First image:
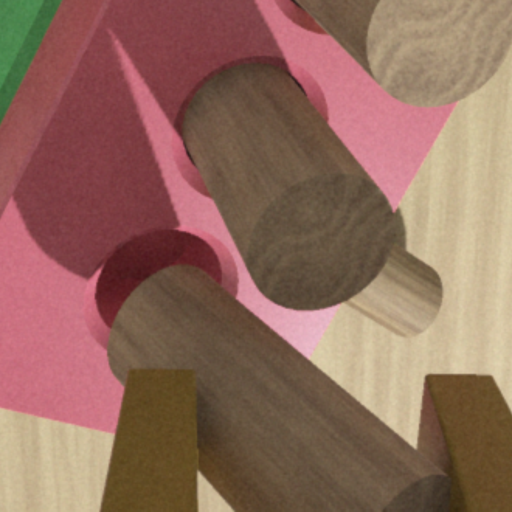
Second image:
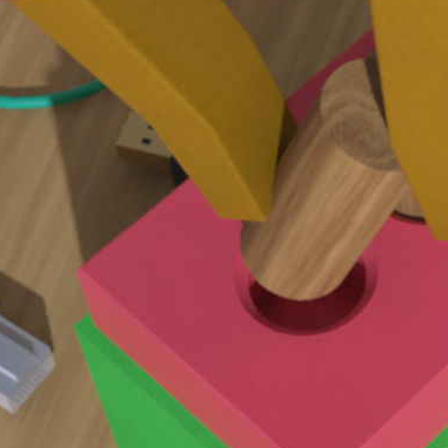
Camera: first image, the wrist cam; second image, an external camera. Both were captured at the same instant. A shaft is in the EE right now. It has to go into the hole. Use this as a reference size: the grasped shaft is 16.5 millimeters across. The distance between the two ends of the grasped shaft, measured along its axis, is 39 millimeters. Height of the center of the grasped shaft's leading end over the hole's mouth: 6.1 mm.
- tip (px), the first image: (163, 326)
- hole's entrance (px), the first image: (162, 295)
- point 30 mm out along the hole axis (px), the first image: (228, 486)
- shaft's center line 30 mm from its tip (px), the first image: (333, 491)
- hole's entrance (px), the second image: (306, 272)
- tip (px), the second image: (295, 247)
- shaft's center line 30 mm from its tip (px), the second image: (360, 147)
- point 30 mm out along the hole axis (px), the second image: (289, 155)
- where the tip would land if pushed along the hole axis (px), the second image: (298, 269)
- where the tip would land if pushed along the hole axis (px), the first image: (153, 294)
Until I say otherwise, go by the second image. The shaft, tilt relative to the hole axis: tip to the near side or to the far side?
far side
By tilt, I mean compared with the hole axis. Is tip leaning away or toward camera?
away
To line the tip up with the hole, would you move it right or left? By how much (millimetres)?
right, 1.0 mm
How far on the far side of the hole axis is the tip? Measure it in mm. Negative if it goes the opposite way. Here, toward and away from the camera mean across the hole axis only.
+0.8
